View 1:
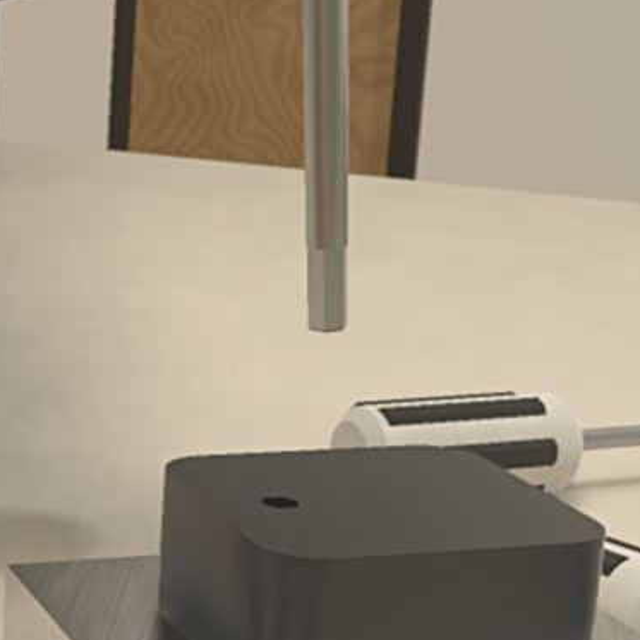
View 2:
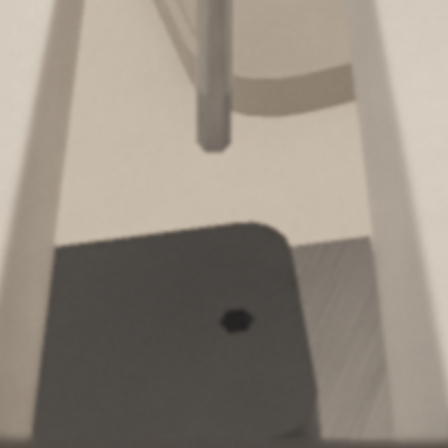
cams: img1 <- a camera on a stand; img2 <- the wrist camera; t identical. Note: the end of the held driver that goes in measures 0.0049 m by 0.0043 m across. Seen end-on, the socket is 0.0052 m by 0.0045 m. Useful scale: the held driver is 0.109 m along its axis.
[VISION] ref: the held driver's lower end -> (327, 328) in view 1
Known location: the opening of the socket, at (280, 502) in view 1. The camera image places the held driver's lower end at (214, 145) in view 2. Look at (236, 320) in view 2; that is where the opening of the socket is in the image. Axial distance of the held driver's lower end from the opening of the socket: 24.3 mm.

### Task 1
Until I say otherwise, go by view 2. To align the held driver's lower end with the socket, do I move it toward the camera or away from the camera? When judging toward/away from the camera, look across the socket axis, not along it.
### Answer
Toward
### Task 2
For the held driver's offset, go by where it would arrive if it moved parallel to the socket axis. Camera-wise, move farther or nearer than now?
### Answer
Nearer
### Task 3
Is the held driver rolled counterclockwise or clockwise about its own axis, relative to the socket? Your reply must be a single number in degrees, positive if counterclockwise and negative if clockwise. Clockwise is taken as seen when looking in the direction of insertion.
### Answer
-5
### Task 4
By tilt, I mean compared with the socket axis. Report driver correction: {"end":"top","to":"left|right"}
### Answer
{"end":"top","to":"left"}
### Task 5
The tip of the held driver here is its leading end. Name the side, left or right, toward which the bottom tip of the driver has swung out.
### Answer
left
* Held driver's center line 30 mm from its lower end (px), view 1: (325, 72)
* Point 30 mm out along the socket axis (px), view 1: (298, 266)
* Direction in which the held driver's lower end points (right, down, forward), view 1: [0.05, 0.96, 0.27]
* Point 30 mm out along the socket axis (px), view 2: (216, 152)
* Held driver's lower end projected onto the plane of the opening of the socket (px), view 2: (229, 277)
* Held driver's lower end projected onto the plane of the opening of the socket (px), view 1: (311, 524)
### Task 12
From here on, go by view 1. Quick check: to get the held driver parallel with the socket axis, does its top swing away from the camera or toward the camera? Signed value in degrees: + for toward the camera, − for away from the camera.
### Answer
-3
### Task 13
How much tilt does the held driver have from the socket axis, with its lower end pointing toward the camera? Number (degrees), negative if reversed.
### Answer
-3
